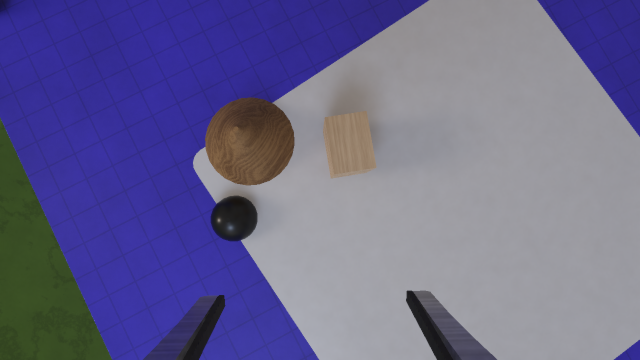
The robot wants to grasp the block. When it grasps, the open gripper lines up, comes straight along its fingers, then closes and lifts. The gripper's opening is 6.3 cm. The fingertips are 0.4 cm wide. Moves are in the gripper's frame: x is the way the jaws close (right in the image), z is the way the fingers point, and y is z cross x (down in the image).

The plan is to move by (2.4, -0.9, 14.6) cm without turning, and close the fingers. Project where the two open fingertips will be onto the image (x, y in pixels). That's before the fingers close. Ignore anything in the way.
(305, 184) and (378, 183)

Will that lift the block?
No.

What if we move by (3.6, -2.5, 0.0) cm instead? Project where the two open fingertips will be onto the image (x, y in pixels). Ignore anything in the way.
(328, 231) and (515, 227)

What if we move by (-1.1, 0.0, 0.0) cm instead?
(192, 300) and (373, 296)
